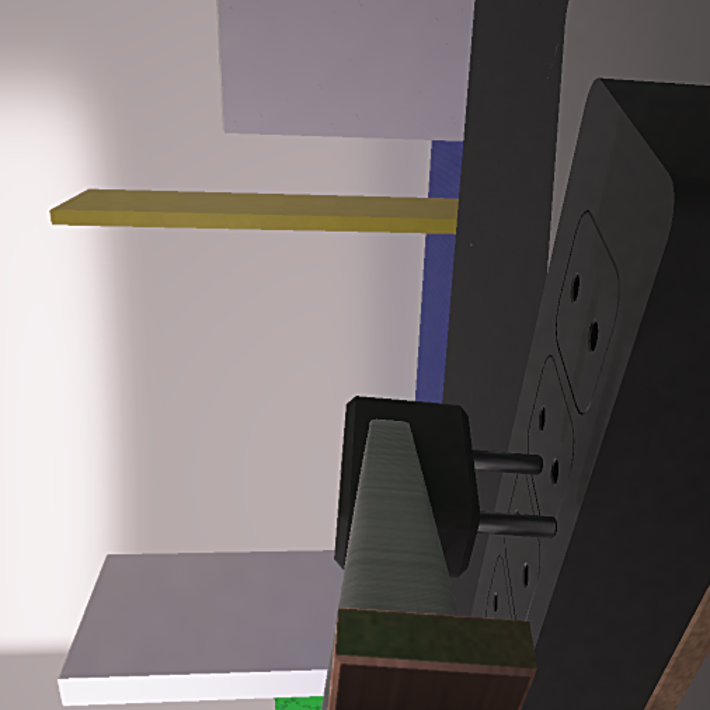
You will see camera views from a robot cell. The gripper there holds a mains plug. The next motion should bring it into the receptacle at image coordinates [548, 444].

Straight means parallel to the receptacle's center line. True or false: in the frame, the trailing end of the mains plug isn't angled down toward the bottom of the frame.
True

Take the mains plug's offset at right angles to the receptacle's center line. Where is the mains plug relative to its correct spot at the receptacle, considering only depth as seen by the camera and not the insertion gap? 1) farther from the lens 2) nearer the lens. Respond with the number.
2

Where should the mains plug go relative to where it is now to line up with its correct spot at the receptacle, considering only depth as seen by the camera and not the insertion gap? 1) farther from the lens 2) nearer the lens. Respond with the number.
1

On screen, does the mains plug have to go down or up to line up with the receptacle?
Up
